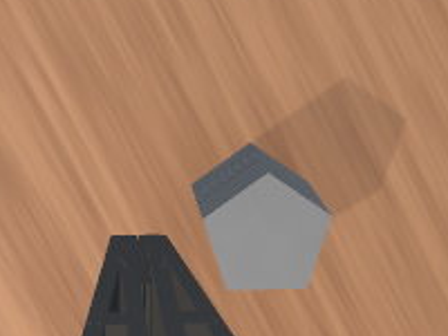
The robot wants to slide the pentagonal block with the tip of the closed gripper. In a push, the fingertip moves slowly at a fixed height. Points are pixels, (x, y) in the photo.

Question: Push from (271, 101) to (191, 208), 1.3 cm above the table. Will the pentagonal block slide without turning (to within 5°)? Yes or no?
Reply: No
